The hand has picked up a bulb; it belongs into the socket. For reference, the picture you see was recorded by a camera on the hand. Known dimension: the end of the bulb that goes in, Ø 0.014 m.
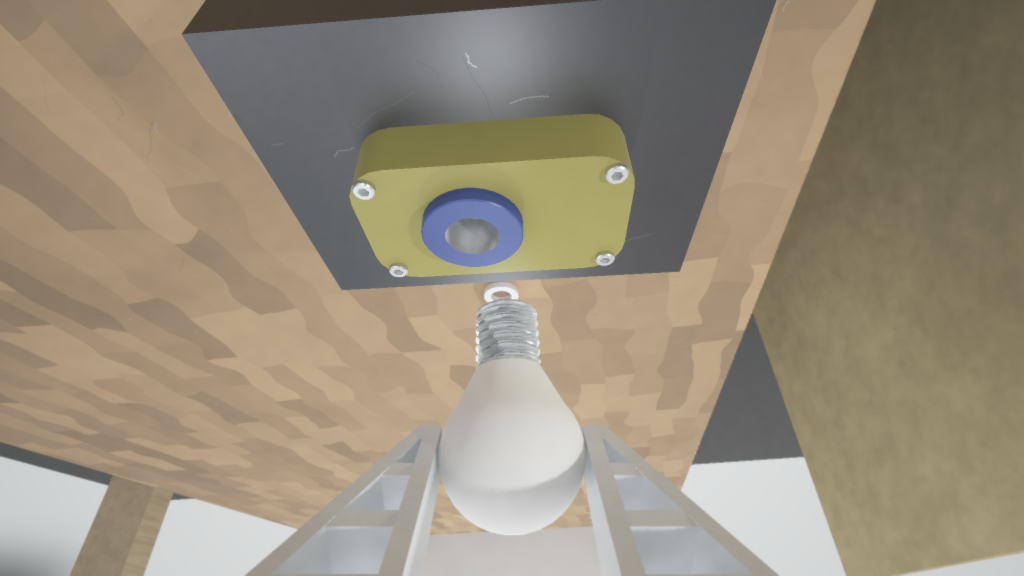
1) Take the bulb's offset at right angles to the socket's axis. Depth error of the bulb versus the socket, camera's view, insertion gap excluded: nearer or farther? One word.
nearer
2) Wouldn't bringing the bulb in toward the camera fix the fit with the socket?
No
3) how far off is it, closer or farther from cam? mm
closer, 12 mm
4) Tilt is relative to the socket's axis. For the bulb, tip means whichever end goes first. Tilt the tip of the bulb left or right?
Right
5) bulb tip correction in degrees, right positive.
2
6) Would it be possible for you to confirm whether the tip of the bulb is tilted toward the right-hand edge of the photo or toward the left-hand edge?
It is tilted toward the left-hand edge.
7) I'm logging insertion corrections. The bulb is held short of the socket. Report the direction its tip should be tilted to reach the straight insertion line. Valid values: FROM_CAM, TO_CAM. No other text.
FROM_CAM
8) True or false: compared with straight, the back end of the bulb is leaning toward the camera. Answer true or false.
false
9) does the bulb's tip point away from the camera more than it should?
no
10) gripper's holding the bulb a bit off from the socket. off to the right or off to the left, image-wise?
to the right
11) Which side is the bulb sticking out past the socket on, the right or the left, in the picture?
right
